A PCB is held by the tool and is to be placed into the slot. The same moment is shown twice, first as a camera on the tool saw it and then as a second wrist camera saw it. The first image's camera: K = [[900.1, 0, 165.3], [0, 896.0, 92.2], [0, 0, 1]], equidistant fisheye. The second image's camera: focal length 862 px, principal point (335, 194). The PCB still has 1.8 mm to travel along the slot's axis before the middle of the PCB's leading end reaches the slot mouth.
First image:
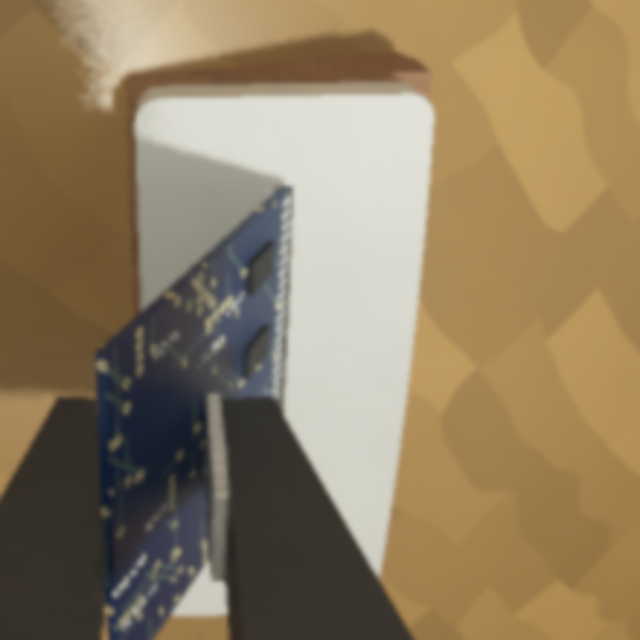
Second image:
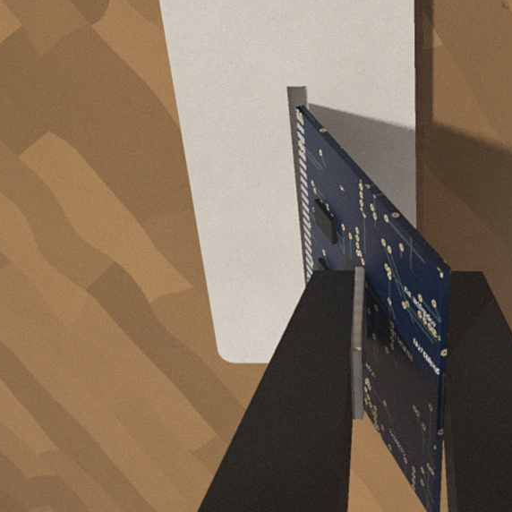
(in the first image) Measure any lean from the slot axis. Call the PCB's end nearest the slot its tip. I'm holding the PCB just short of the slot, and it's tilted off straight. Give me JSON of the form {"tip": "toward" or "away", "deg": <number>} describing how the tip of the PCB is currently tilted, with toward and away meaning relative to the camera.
{"tip": "away", "deg": 8}

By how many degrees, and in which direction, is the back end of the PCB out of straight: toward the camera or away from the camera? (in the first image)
8°, toward the camera

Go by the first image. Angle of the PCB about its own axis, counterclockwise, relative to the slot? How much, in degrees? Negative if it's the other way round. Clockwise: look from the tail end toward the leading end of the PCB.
-1

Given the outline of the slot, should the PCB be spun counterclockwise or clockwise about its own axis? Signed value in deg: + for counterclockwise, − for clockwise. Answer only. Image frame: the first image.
1

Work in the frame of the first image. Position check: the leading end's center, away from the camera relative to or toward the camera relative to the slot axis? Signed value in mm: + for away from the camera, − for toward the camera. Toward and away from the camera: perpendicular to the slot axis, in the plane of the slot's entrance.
-1.8

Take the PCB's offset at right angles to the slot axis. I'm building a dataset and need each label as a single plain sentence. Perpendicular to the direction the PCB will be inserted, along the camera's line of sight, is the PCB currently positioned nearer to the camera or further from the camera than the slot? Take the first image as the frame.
It is positioned nearer to the camera.

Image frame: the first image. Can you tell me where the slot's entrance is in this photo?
(276, 339)

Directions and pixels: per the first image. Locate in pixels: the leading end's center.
(278, 334)

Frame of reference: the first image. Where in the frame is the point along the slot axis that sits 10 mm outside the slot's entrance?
(283, 370)

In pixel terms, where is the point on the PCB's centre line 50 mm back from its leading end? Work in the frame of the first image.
(137, 511)

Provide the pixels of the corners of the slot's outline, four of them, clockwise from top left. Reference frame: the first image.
(269, 186), (294, 185), (281, 466), (259, 467)

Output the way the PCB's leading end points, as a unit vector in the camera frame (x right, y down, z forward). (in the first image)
[0.44, -0.21, 0.87]

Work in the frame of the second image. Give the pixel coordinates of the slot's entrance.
(307, 209)

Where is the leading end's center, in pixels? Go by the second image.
(306, 221)

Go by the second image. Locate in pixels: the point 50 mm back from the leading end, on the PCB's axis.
(418, 376)

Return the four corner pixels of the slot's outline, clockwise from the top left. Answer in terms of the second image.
(286, 86), (306, 86), (325, 314), (307, 314)

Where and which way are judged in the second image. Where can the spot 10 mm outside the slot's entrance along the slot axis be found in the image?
(303, 236)

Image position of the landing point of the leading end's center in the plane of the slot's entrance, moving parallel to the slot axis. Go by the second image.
(307, 217)

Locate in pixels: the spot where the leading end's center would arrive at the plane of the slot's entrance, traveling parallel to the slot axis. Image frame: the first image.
(277, 329)

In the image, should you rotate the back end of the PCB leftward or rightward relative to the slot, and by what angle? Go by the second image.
Leftward, 26°

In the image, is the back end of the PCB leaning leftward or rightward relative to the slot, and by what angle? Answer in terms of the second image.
Rightward, 26°
